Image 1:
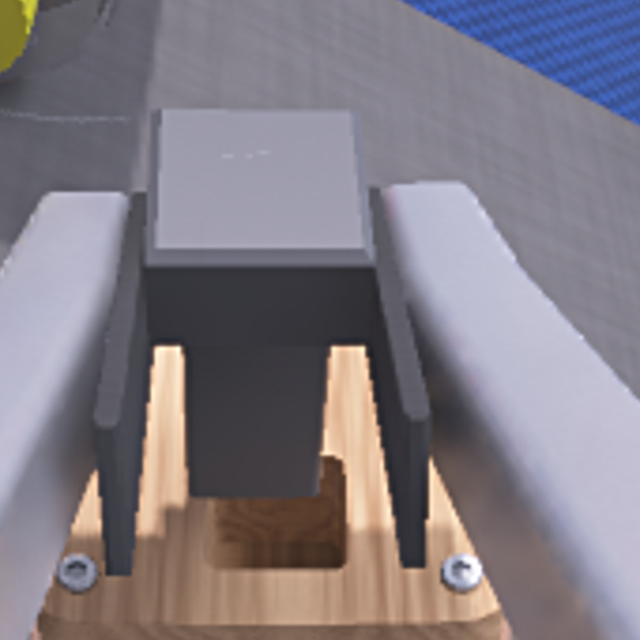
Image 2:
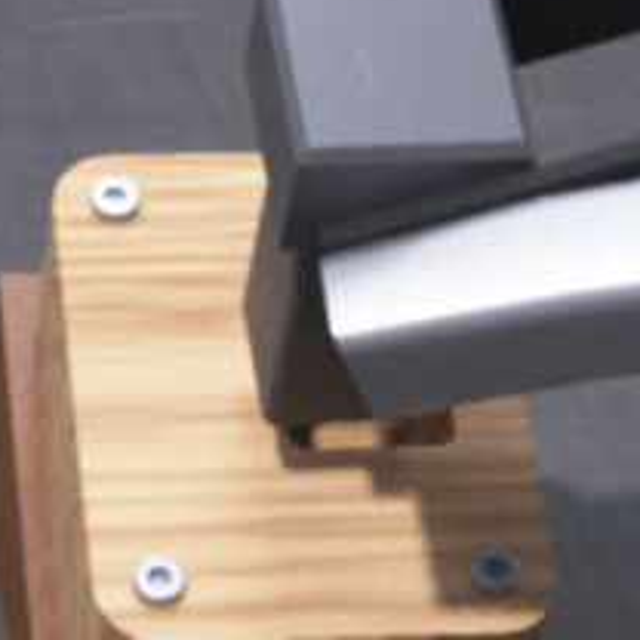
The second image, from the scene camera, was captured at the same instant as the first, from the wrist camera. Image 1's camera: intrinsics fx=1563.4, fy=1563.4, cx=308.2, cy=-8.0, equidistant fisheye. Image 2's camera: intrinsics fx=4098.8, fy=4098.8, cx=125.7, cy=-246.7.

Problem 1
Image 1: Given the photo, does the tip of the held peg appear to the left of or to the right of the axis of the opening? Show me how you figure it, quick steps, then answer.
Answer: Tip at x=251, y=444, opening at x=276, y=511
Gap along the axis ≈ 6.6 mm
Pushed straight in, it lands at x=252, y=479
Its miss has a component of 22.9 px to the left
Scale that way ≈ 9.26 px/mm
Offset = 22.9 / 9.26 = 2.5 mm
Answer: Left
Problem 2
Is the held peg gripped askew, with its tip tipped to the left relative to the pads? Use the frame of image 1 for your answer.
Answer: Yes
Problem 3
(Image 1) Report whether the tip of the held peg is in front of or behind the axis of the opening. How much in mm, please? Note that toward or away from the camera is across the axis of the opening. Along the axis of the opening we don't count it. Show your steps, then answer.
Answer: Image 1: tip at x=251, y=444, opening at x=276, y=511
Image 2: tip at x=329, y=357, opening at x=362, y=375
Let g be the gap along the axis, d the offset away from image 1's camera, and s the offset to the right in image 1
s ≈ -2.5 mm
In image 1 it looks 7.2 mm out along the axis: 0.55 g + 0.83 d + 0.01 s = 7.2
In image 2 it looks 0.8 mm out along the axis: 0.58 g - 0.28 d + 0.76 s = 0.8
Solving: g = 6.7 mm, d = 4.3 mm
Answer: 4.3 mm behind
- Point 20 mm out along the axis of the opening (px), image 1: x=275, y=399
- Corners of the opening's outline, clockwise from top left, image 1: x=207, y=455, x=344, y=455, x=349, y=570, x=204, y=570
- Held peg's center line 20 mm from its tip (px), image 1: x=254, y=324
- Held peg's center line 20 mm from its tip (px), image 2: x=362, y=214
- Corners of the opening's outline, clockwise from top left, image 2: x=268, y=306, x=433, y=303, x=458, y=445, x=288, y=449
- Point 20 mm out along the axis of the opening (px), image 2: x=396, y=241
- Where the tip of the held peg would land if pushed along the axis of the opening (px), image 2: x=319, y=400
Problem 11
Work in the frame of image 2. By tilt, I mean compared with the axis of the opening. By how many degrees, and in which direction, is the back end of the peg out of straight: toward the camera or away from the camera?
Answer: 2°, away from the camera
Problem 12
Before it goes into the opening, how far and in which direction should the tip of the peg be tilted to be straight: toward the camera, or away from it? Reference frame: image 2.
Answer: 2° away from the camera
